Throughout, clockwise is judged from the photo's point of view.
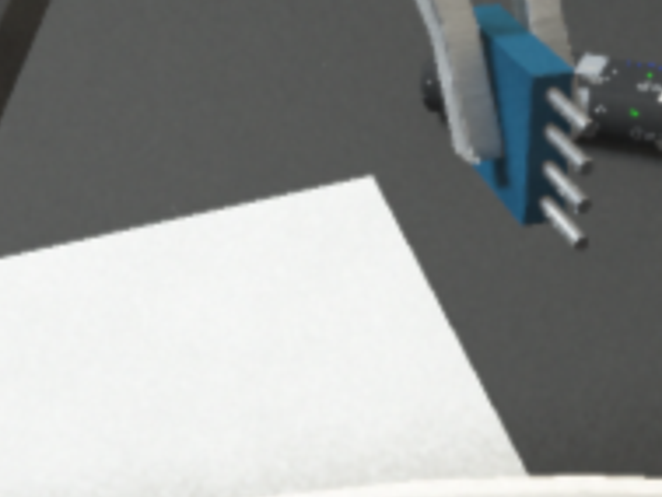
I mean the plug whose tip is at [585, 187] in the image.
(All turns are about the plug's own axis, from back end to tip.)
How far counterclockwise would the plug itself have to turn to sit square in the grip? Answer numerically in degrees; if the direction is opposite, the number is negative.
5
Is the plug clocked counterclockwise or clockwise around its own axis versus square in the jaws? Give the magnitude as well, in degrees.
5 degrees clockwise
